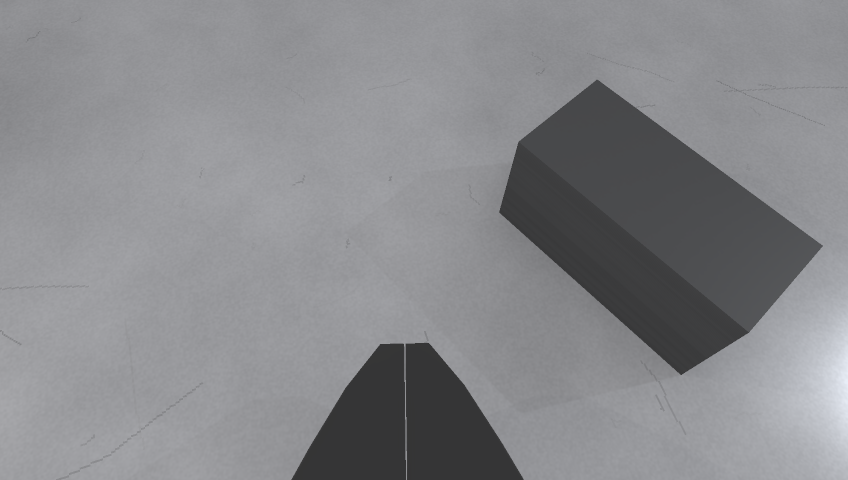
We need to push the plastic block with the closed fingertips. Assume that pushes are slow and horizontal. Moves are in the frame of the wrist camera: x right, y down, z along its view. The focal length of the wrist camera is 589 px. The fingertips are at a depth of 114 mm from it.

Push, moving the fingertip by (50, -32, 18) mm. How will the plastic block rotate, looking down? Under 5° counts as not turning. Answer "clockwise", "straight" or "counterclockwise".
clockwise

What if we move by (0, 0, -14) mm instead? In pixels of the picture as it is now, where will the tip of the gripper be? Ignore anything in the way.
(402, 394)

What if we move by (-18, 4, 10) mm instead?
(320, 383)

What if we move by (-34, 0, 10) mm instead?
(245, 365)
